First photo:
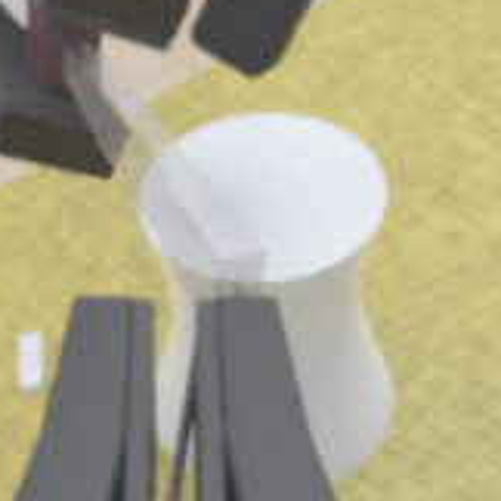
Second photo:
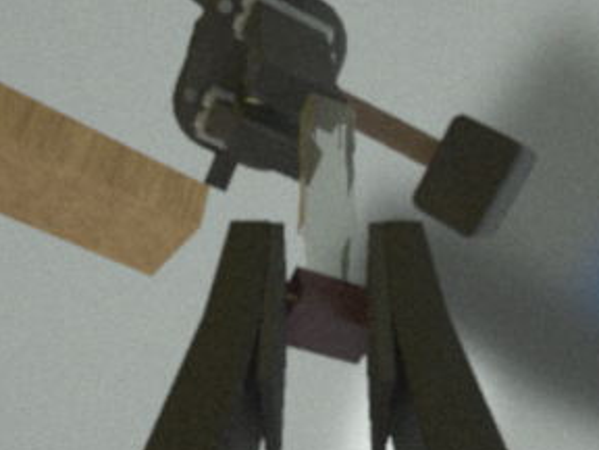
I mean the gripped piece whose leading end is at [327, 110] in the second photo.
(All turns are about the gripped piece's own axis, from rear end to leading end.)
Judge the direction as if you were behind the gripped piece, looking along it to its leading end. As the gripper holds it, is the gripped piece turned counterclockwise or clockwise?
Clockwise
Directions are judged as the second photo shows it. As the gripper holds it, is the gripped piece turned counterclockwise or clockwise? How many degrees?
22° clockwise
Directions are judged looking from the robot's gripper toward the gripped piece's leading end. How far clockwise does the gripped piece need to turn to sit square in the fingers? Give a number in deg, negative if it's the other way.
-22
